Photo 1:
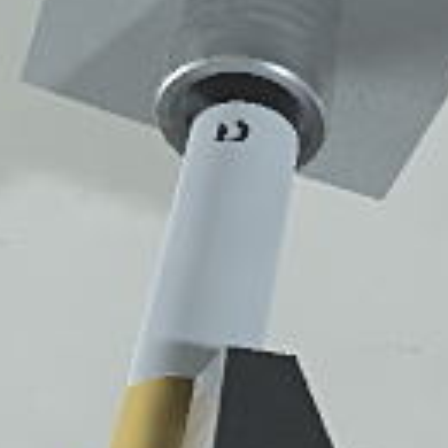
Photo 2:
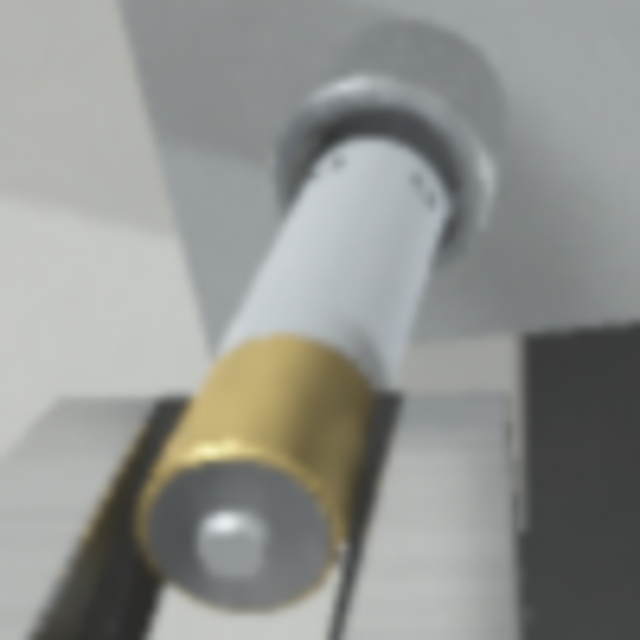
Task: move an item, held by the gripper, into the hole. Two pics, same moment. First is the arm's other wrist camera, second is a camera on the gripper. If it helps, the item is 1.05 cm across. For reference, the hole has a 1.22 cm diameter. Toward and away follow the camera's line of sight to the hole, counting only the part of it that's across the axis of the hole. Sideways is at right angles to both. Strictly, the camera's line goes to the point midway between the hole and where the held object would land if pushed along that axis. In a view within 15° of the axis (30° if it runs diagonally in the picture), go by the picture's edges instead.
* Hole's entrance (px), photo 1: [240, 124]
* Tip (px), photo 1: [245, 137]
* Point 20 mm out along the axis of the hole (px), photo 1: [204, 285]
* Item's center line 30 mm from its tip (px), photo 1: [190, 397]
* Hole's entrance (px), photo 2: [379, 186]
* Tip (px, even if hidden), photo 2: [376, 202]
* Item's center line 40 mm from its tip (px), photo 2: [256, 493]
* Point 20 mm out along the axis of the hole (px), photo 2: [332, 300]
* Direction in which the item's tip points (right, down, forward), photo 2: [-0.03, -0.39, 0.92]
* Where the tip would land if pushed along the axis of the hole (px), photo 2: [379, 195]
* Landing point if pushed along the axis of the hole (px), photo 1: [247, 127]
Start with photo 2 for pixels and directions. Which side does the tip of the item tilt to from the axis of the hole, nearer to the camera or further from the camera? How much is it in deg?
0°
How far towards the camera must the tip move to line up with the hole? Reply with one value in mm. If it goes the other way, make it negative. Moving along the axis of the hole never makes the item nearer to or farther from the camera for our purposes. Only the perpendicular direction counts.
0.7
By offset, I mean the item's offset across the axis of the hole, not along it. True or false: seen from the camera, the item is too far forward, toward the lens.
False
